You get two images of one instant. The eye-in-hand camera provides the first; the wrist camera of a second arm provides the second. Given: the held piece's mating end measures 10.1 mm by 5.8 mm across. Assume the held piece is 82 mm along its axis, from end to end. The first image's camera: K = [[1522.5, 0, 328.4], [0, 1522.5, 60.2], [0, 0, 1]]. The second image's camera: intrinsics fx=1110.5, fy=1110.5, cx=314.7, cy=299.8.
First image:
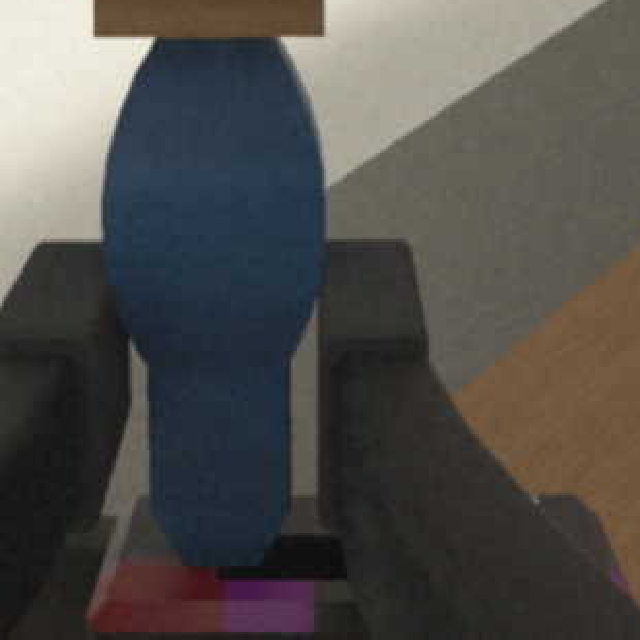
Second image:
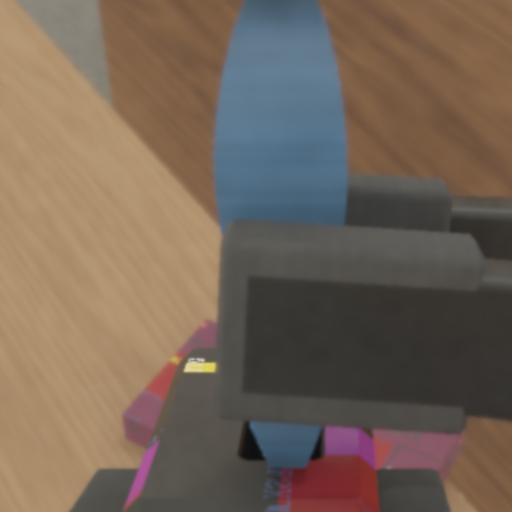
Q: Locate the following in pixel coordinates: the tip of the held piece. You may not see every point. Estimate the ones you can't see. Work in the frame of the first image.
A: (222, 555)

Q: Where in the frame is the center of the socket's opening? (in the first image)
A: (295, 556)

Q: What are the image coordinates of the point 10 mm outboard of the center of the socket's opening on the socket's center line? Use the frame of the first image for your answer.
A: (294, 426)

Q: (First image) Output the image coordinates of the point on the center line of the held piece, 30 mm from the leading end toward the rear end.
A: (217, 152)

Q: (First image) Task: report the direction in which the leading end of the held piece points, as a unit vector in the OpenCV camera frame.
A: [0.00, 0.99, 0.12]

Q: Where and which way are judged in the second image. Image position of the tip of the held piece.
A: (288, 452)

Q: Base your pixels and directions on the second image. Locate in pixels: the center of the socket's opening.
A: (283, 432)

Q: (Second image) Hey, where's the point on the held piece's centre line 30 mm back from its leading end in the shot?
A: (283, 106)

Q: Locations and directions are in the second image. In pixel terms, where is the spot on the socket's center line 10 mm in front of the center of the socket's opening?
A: (281, 329)

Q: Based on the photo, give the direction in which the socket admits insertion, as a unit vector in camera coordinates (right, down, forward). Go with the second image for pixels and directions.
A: [0.01, 0.95, 0.30]

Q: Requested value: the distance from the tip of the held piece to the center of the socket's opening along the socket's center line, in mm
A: 0.4 mm

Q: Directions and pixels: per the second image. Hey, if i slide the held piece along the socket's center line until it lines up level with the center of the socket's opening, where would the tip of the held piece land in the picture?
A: (288, 457)

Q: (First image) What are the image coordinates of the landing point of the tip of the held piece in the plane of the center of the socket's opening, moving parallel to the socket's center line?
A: (223, 561)

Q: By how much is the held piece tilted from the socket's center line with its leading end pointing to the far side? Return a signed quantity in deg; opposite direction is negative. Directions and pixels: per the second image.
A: 0.2

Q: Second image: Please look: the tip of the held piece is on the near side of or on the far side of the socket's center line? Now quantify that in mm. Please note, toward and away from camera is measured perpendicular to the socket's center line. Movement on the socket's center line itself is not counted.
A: Near side, 5.3 mm

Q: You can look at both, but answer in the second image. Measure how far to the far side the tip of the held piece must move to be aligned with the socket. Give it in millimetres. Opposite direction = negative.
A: 5.3

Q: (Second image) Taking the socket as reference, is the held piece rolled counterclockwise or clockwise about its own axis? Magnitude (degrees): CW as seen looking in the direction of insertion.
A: Counterclockwise, 0.4 degrees

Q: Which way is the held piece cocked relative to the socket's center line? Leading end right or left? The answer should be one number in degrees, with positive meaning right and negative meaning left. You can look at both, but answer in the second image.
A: 0.0
